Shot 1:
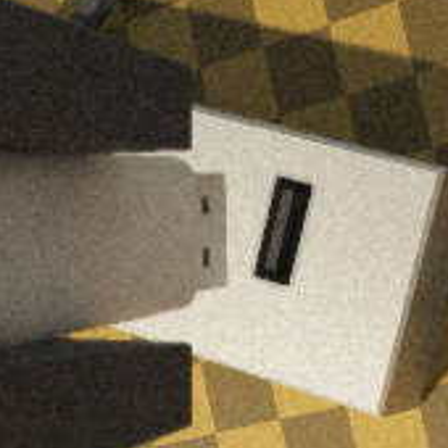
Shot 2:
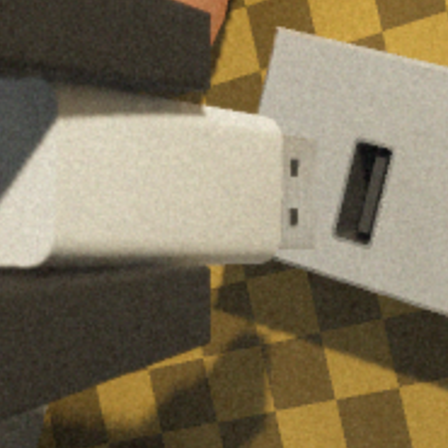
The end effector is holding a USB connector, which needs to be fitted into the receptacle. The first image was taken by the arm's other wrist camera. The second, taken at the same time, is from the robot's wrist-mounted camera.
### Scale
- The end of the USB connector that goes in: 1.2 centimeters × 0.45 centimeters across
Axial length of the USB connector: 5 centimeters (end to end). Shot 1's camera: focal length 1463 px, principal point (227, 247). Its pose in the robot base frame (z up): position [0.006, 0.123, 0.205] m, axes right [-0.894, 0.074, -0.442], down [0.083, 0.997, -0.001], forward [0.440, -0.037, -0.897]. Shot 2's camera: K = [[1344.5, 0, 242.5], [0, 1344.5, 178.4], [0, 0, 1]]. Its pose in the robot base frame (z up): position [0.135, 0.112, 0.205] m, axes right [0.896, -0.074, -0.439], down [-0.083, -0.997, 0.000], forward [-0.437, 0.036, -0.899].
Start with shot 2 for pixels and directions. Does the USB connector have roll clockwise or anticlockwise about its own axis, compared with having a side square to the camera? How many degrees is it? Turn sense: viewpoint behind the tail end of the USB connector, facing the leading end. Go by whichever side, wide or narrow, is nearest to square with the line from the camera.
Anticlockwise, 3.7°
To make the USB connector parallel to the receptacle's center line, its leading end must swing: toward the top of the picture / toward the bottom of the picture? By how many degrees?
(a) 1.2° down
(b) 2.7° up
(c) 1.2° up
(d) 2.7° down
b
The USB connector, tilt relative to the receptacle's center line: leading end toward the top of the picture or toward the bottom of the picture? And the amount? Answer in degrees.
Down, 2.7°
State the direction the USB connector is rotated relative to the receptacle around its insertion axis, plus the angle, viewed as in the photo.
counterclockwise, 14.9°
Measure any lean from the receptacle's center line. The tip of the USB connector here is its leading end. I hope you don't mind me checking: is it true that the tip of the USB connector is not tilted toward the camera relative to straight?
No
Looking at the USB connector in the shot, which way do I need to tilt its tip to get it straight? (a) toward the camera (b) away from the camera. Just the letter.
b
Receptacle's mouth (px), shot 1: (283, 231)
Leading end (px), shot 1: (207, 229)
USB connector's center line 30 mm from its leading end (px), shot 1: (67, 241)
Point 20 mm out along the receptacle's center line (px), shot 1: (205, 229)
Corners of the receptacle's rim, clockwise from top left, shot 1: (277, 175), (313, 185), (288, 287), (252, 276)
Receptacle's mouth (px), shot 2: (363, 193)
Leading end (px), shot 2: (299, 194)
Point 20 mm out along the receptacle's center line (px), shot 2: (298, 194)
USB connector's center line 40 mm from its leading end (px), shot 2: (87, 177)
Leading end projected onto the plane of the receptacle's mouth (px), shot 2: (362, 192)
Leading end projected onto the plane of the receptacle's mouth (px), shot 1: (283, 231)
